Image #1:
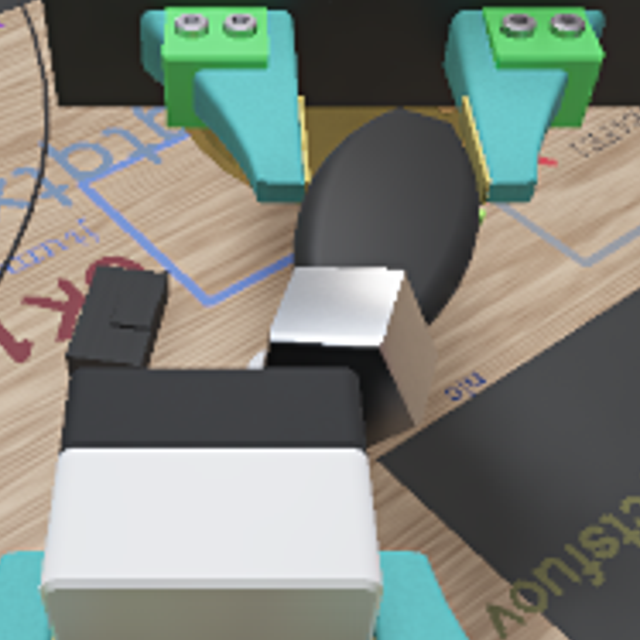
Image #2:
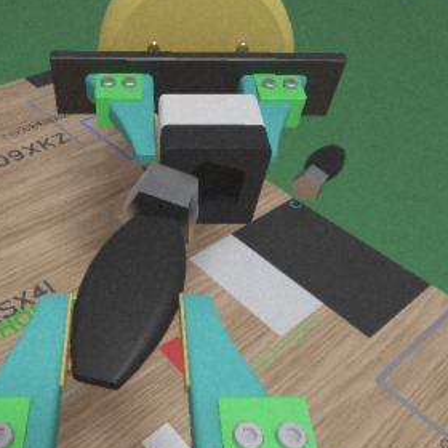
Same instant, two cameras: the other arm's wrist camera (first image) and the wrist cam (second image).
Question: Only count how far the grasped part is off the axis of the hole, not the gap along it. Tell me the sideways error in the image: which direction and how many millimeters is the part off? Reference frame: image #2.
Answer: Left, 13.3 mm
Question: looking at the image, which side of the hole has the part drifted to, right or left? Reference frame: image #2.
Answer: left
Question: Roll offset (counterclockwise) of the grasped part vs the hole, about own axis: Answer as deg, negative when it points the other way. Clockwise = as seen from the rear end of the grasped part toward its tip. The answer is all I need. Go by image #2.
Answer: 8
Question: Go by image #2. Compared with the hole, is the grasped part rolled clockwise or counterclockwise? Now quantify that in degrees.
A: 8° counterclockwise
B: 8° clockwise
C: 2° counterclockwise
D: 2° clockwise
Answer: A
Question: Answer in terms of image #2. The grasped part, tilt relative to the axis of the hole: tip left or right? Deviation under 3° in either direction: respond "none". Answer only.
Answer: right
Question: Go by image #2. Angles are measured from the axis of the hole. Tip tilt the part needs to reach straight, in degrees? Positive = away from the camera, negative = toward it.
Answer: -3°
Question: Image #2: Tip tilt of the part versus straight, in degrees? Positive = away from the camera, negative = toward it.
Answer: +3°
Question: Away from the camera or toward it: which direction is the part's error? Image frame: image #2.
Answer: Toward the camera.
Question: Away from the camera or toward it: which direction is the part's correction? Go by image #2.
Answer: Away from the camera.
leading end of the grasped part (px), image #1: [330, 399]
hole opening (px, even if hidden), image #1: [215, 459]
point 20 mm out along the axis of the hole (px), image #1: [216, 349]
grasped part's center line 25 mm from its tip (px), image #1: [371, 276]
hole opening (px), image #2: [210, 189]
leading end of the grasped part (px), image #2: [167, 192]
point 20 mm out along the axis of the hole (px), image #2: [217, 235]
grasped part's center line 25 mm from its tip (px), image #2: [145, 251]
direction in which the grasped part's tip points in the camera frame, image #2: [0.28, -0.77, 0.58]
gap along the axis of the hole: 6.1 mm
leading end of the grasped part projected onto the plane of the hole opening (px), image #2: [166, 179]
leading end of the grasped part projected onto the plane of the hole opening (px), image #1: [333, 436]
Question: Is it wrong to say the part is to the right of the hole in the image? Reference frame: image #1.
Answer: No
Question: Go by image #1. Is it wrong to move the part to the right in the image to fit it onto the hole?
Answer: Yes
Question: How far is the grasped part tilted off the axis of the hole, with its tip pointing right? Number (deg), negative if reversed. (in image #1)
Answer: -17
